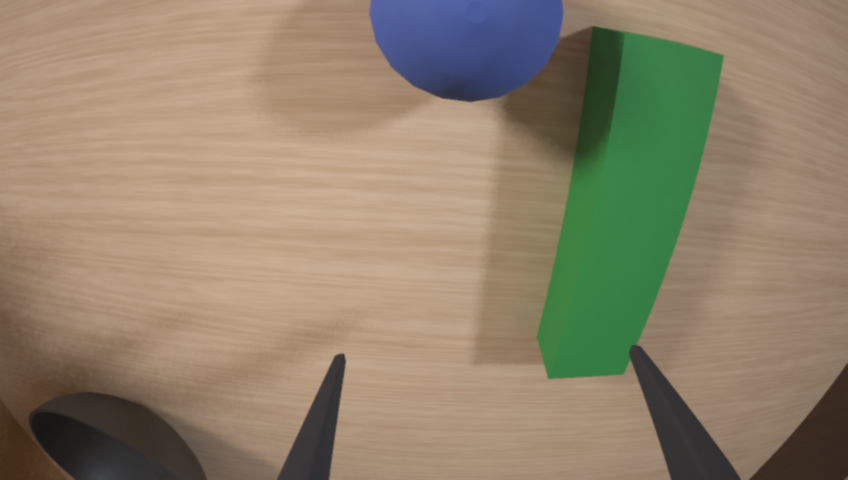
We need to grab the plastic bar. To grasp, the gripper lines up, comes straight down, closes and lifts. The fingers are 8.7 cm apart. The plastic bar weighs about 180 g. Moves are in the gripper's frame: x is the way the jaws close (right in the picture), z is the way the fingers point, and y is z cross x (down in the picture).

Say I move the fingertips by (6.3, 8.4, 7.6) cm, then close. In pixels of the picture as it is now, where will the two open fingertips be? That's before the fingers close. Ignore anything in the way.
(499, 362) and (641, 352)

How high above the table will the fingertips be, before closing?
0.5 cm

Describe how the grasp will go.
The fingers miss it, and close on air.
